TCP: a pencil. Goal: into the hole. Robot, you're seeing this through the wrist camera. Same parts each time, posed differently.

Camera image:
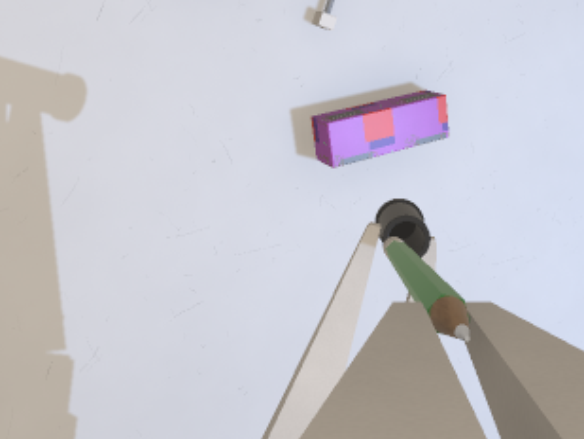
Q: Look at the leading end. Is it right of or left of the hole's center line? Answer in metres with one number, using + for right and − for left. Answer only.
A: -0.006
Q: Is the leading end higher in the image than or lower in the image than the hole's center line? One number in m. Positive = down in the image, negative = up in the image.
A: -0.002
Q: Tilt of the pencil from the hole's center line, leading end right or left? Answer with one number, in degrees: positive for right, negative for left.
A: -1
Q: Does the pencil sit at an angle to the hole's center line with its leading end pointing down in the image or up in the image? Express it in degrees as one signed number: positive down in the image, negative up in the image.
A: 6
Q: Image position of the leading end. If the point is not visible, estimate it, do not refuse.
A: (393, 247)
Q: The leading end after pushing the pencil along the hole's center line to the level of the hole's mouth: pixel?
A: (389, 234)
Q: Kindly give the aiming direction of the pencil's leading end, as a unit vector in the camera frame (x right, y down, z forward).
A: [-0.02, 0.04, 1.00]
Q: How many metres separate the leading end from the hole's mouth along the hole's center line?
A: Hard to tell from nearly end-on: probably 0.008 to 0.036 m. A look from the side would help.

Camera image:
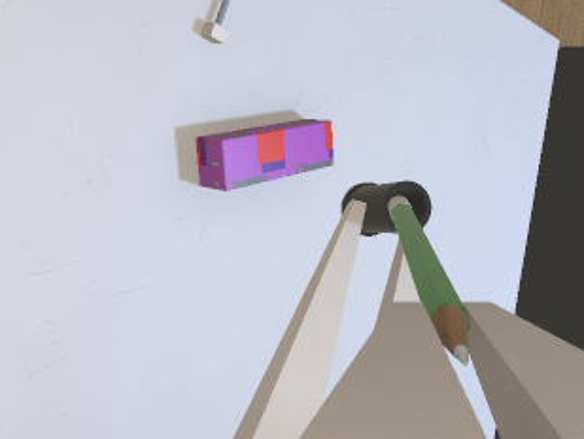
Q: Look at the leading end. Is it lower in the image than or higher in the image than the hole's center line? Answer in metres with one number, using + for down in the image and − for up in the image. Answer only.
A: 0.000
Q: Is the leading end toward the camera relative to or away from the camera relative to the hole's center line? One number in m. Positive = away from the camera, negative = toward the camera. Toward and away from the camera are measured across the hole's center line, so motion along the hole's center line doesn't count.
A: -0.005
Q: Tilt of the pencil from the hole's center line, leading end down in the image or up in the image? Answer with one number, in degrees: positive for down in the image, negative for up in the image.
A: -9
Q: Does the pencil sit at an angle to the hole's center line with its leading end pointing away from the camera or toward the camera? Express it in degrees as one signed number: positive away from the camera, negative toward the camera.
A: 21
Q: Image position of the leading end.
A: (398, 206)
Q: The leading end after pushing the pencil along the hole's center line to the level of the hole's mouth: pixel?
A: (395, 206)
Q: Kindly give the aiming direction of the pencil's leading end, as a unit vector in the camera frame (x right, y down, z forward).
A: [0.00, -0.08, 1.00]
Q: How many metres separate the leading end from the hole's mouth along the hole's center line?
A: 0.003 m

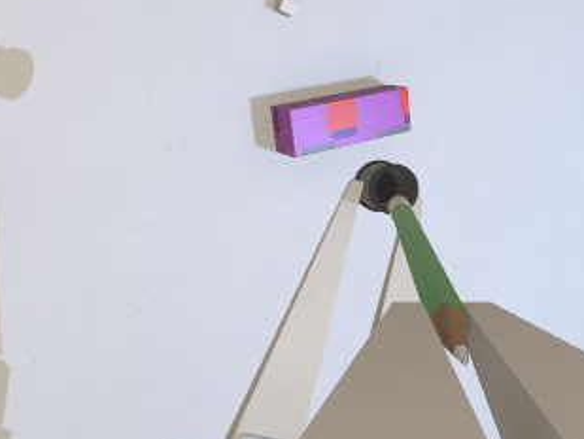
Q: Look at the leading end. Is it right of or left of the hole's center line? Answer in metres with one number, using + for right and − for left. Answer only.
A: 0.000
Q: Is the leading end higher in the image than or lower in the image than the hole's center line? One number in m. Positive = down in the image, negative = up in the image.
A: 0.005
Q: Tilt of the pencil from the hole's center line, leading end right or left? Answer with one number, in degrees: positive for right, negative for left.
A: 6
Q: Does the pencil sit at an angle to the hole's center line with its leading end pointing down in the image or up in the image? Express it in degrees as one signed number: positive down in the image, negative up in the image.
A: -5
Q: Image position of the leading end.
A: (398, 206)
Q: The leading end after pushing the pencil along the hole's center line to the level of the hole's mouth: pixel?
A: (393, 204)
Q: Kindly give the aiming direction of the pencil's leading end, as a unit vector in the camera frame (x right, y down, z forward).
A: [0.00, -0.08, 1.00]
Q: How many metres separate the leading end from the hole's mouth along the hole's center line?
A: Hard to tell from nearly end-on: probably 0.000 to 0.021 m. A look from the side would help.

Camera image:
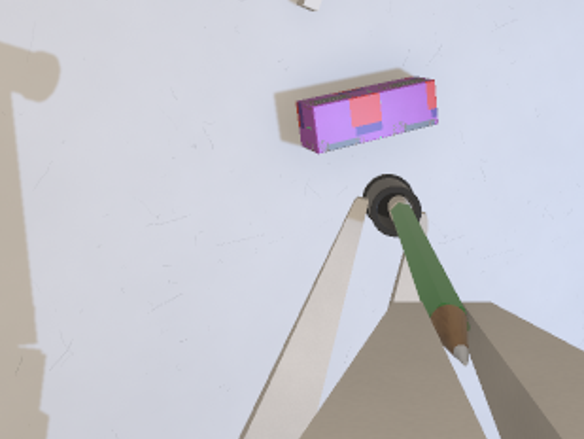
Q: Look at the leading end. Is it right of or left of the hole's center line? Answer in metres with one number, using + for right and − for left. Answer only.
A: 0.000
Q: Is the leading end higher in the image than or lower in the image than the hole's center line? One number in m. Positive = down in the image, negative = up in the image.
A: -0.003
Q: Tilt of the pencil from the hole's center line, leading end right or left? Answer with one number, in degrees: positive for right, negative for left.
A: 1
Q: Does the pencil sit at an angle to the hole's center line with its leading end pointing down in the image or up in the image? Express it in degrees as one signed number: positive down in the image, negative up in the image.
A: -2
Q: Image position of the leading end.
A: (398, 206)
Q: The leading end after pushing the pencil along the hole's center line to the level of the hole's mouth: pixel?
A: (396, 203)
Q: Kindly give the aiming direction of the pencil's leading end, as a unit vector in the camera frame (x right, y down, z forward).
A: [0.00, -0.08, 1.00]
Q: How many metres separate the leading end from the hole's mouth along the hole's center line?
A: Hard to tell from nearly end-on: probably 0.000 to 0.020 m. A look from the side would help.

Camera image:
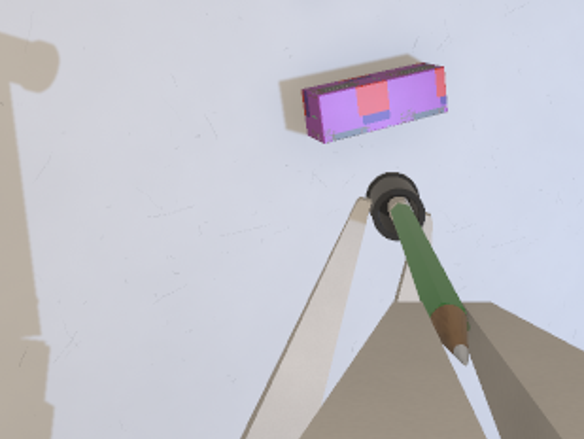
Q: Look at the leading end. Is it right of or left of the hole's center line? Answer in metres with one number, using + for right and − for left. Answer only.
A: 0.000
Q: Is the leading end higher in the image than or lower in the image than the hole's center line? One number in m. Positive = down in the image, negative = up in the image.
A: -0.003
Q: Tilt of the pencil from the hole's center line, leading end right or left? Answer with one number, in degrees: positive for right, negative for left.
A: 0
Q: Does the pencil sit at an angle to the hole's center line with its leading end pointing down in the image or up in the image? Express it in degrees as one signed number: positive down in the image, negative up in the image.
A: 0
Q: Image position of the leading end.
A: (398, 206)
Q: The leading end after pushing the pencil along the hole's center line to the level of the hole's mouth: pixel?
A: (398, 206)
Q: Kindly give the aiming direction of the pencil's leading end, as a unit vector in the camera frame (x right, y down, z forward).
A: [0.00, -0.07, 1.00]
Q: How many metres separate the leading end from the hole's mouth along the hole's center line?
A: Hard to tell from nearly end-on: probably 0.000 to 0.010 m. A look from the side would help.

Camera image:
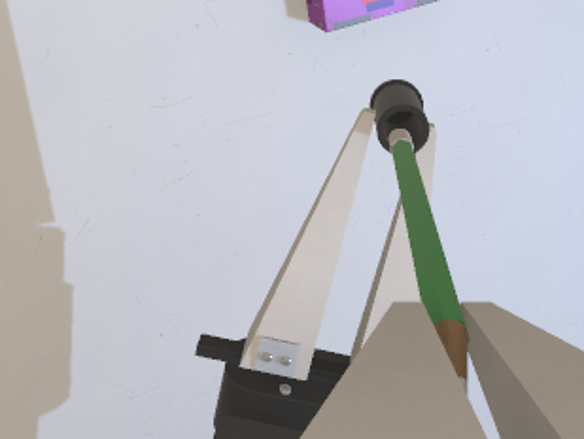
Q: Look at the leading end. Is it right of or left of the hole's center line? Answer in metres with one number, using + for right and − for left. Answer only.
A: -0.002
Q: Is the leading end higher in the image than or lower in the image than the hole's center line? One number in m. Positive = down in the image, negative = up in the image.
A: 0.001
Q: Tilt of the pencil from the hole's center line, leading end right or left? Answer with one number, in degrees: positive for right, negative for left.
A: 0
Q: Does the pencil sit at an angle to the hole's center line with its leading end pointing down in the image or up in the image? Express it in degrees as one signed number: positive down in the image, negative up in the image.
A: 0
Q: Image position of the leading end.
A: (399, 138)
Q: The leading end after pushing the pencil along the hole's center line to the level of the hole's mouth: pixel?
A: (398, 132)
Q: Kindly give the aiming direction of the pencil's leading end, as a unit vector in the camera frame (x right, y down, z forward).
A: [0.00, -0.28, 0.96]
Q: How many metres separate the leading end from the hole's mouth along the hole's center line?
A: Hard to tell from nearly end-on: probably 0.000 to 0.017 m. A look from the side would help.

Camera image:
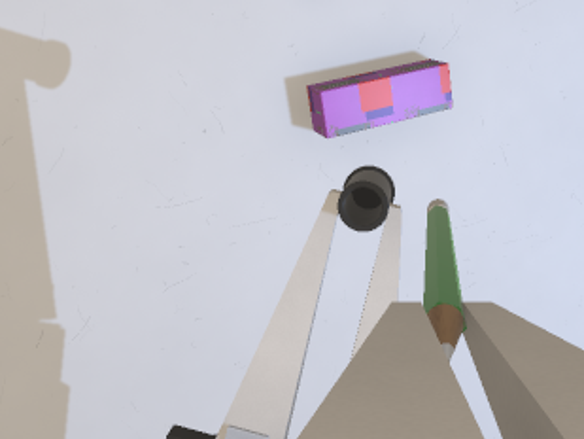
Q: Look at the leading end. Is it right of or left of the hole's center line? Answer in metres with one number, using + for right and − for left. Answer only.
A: 0.026
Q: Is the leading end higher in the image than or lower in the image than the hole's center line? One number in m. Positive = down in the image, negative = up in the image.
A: -0.001
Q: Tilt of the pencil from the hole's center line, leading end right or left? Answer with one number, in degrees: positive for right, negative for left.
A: 2
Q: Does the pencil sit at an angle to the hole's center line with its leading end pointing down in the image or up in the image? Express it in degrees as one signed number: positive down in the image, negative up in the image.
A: 1
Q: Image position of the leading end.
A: (438, 209)
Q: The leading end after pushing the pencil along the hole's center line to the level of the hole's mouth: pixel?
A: (437, 205)
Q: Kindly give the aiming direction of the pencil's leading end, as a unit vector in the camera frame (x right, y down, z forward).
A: [0.11, -0.07, 0.99]
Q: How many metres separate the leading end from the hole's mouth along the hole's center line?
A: Hard to tell from nearly end-on: probably 0.000 to 0.018 m. A look from the side would help.

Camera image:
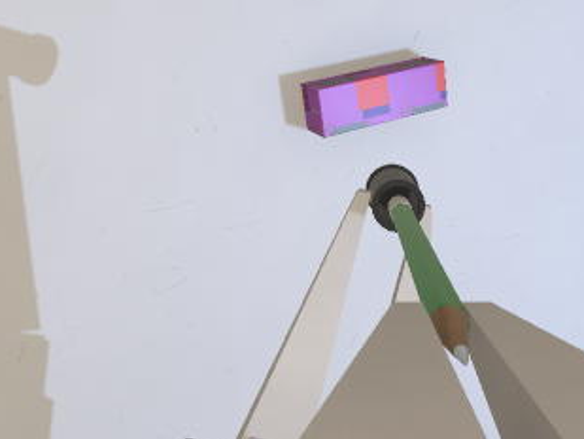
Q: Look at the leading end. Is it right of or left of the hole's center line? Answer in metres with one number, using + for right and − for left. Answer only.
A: 0.000
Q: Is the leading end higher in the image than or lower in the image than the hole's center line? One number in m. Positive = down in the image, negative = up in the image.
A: 0.000
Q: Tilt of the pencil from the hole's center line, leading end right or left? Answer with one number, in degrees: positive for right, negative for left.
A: 0
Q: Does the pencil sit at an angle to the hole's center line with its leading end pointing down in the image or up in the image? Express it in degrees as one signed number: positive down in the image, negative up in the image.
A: 0
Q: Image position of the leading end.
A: (398, 206)
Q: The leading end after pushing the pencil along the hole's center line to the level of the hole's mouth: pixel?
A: (398, 206)
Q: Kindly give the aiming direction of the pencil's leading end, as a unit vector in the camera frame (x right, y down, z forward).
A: [0.00, -0.08, 1.00]
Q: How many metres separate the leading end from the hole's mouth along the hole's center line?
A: Hard to tell from nearly end-on: probably 0.000 to 0.010 m. A look from the side would help.
